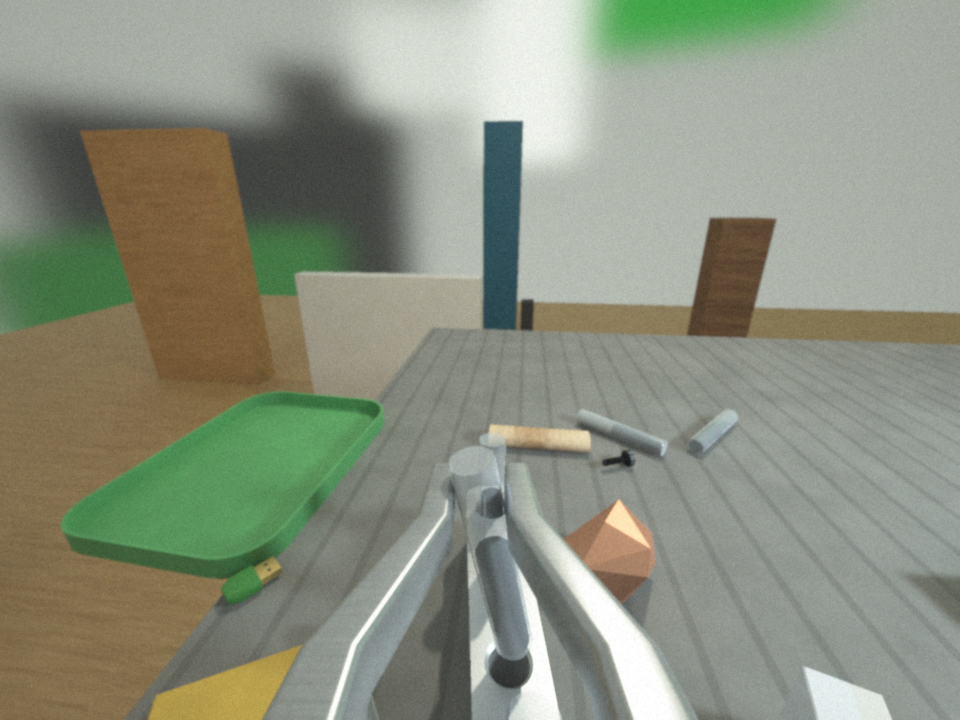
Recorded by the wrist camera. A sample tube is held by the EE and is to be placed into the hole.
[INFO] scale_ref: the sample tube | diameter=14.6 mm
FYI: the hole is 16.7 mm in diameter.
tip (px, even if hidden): [514, 641]
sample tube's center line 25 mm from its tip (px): [503, 596]
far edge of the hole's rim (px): [509, 640]
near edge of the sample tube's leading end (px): [513, 660]
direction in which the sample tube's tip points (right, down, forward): [0.19, 0.91, 0.36]
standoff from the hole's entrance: 12 mm
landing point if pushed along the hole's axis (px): [513, 661]
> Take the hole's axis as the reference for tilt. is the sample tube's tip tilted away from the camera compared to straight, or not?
yes
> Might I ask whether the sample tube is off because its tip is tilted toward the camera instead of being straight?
No
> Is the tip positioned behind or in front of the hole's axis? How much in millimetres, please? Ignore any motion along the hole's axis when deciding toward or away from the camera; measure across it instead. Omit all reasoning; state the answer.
0 mm
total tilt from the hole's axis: 11°
